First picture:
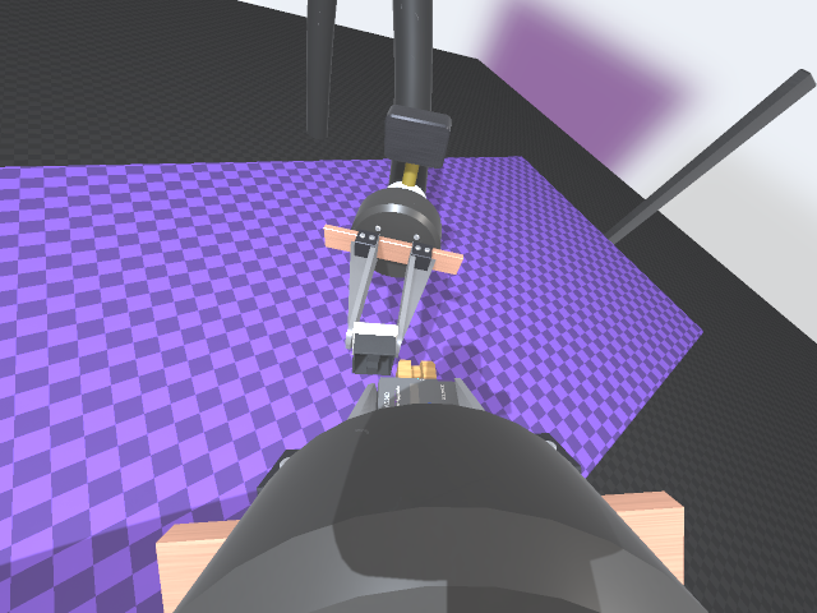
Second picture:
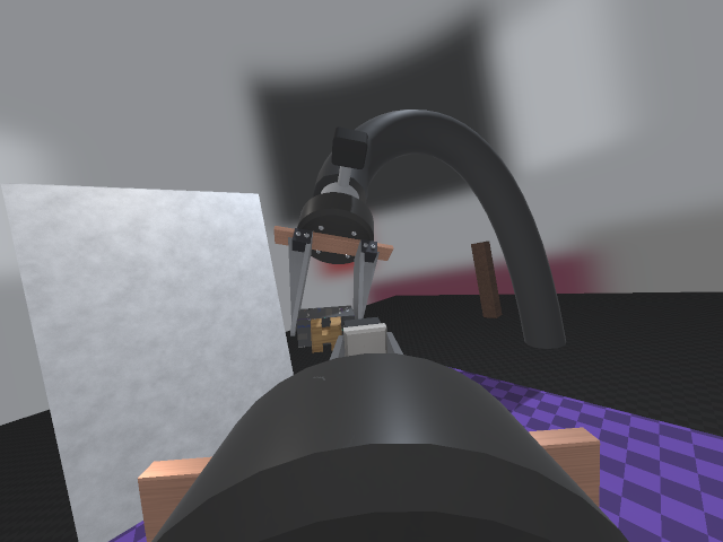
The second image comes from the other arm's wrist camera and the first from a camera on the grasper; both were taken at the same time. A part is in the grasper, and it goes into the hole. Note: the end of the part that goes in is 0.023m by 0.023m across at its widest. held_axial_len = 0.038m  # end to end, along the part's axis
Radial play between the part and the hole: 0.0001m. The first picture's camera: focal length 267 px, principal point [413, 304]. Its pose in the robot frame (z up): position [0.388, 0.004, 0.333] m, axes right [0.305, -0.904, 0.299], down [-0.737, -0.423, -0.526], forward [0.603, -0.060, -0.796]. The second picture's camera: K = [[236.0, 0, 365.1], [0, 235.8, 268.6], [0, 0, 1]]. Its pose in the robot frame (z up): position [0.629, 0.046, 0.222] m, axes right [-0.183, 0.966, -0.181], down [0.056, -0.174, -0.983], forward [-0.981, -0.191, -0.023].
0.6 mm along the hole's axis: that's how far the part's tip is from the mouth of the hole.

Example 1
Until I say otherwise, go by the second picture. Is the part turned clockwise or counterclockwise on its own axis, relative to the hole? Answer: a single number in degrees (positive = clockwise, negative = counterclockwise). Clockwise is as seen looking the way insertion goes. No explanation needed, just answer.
-1

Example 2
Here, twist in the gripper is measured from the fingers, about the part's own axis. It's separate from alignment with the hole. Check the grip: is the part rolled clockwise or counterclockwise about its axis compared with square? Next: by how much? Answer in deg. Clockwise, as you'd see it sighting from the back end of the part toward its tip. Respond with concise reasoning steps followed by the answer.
Across its tip, its midline runs from [313, 340] to [340, 337]
Square in the fingers, that would run from [313, 337] to [339, 340]
So it's rolled about 11° clockwise
So: clockwise, 11 deg

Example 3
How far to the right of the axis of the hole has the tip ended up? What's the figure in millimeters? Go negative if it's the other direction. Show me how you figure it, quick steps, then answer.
Tip at [326, 338], hole at [361, 334]
Gap along the axis ≈ 0.6 mm
Pushed straight in, it lands at [326, 339]
Its miss has a component of 35.4 px left
Scale that way ≈ 1.33 px/mm
Offset = 35.4 / 1.33 = 26.6 mm
So: -26.6
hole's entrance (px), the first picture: [372, 364]
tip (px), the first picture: [413, 368]
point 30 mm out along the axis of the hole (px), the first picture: [369, 411]
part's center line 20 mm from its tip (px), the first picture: [415, 397]
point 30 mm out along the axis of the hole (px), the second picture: [356, 319]
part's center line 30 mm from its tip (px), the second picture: [326, 323]
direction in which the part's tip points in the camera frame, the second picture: [0.16, 0.18, -0.97]
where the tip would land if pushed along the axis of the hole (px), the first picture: [413, 367]

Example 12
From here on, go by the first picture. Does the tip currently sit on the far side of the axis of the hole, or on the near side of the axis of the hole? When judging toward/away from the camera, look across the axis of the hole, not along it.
far side

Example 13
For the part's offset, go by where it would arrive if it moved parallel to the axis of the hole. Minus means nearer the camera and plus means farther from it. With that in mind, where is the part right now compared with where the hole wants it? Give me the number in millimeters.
+4.3 mm
